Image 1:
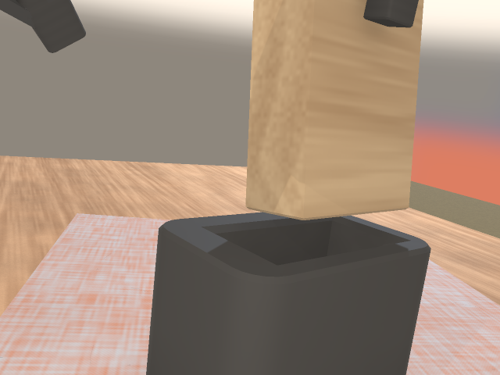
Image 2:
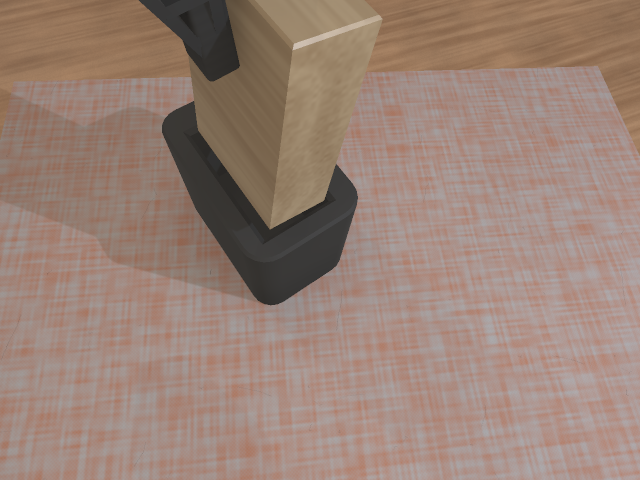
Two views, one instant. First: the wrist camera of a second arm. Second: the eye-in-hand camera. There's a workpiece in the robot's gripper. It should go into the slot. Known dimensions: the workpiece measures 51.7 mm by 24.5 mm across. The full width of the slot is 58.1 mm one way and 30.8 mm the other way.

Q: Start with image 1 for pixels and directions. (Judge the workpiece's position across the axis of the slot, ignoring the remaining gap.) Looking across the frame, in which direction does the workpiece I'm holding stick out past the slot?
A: To the right.
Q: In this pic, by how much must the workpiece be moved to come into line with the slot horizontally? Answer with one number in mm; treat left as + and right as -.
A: +5.1 mm
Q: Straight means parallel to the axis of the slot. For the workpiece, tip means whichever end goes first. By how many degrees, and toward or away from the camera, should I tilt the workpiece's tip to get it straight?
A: 4 degrees, away from the camera.
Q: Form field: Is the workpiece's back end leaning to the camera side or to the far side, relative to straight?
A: The back end leans 4° to the far side.
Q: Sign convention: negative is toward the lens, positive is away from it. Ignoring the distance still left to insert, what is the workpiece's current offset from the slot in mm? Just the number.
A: 3.2
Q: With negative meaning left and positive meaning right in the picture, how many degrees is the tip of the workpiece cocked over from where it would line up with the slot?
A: 5°
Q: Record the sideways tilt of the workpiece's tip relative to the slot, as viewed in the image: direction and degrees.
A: Right, 5°
